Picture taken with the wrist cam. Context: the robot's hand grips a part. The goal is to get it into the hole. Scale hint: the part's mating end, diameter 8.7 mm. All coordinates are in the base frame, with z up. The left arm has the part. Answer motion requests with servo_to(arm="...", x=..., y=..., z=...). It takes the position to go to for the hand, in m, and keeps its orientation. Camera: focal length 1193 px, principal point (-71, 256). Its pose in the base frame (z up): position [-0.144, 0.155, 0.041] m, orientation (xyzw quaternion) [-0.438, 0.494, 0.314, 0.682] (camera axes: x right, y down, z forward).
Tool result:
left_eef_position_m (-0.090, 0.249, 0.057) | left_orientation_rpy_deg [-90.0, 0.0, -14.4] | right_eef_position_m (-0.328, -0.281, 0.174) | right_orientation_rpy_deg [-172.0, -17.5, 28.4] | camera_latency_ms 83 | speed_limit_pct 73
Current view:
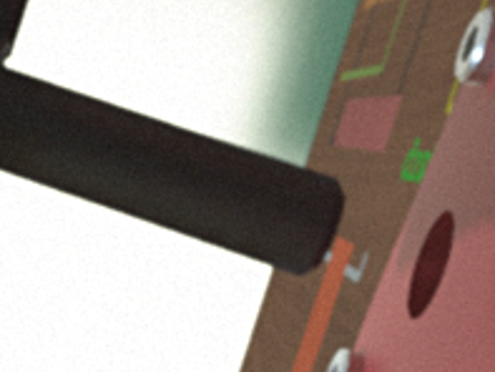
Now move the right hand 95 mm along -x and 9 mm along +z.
servo_to(arm="right", x=-0.423, y=-0.281, z=0.183)
